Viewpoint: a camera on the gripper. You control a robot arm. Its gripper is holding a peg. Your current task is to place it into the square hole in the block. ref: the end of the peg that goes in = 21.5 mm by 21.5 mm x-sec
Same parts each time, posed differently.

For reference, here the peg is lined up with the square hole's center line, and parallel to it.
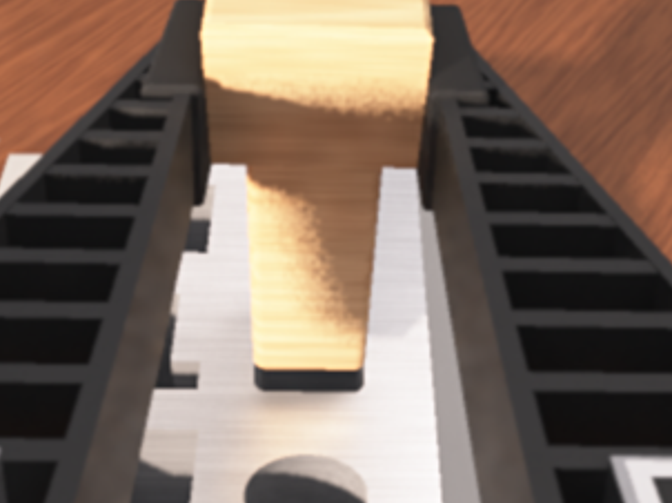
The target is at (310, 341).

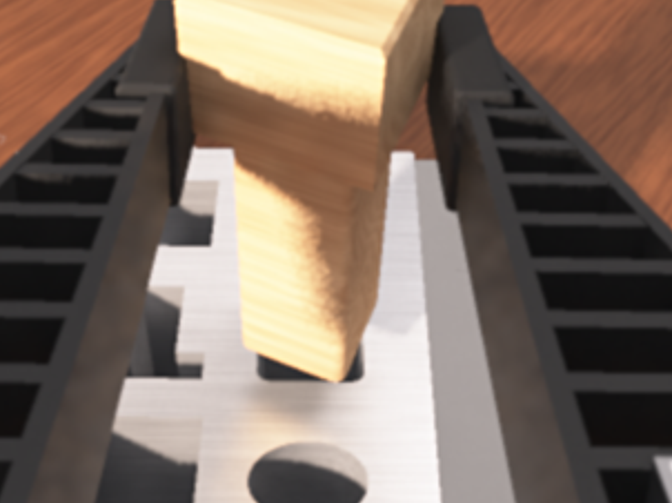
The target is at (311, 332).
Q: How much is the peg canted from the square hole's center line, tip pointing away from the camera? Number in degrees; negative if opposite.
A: 0

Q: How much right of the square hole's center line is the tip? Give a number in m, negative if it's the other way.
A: 0.000

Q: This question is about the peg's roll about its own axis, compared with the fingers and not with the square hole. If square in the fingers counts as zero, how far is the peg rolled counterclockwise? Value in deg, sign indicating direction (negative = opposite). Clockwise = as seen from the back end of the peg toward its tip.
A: -22
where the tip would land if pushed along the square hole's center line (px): (310, 350)

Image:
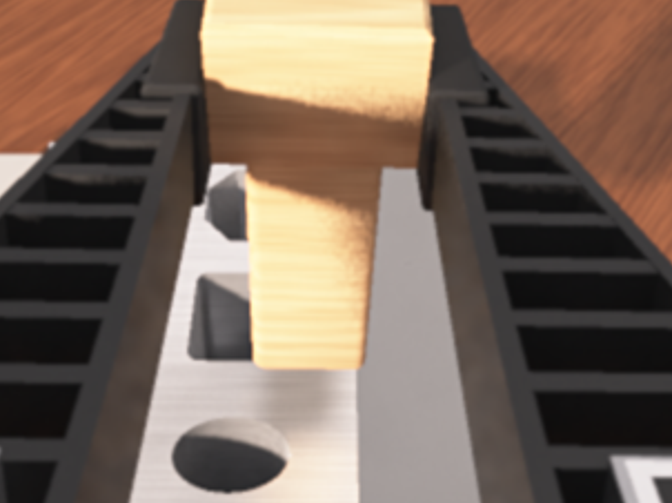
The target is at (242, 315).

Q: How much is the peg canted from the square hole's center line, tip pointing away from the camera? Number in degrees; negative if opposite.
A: 1

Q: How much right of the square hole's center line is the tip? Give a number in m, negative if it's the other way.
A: 0.014

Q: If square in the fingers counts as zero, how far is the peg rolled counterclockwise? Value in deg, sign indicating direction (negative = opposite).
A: 0
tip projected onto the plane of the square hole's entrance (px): (310, 360)

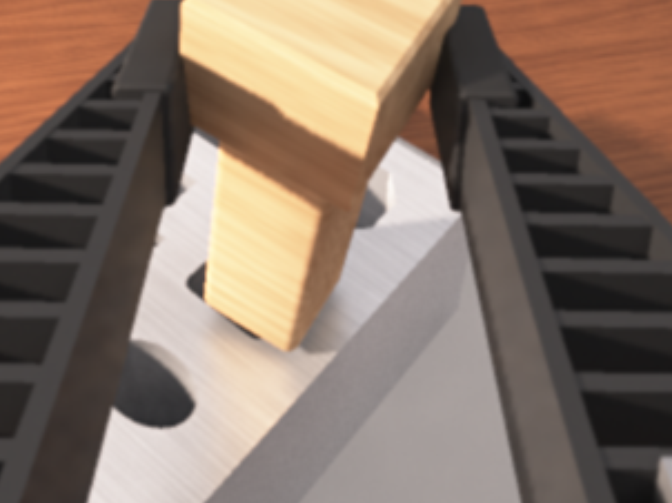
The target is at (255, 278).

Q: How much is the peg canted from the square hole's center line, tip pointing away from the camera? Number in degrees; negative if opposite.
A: 8

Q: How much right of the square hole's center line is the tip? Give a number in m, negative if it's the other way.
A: 0.004

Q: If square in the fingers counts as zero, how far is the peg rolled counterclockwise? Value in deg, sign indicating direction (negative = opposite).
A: -29
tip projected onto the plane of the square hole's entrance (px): (274, 298)

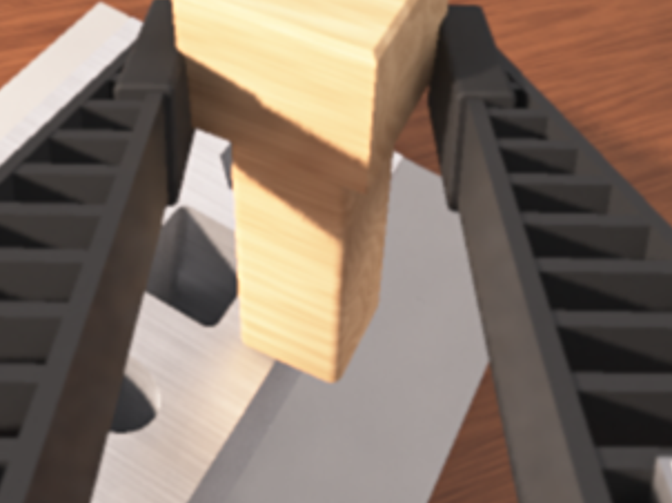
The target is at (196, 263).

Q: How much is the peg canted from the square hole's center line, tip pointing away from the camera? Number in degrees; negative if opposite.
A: -2

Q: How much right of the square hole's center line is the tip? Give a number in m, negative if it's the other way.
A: 0.025

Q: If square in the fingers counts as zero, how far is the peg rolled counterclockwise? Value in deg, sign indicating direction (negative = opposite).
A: -25
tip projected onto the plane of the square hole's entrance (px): (310, 323)
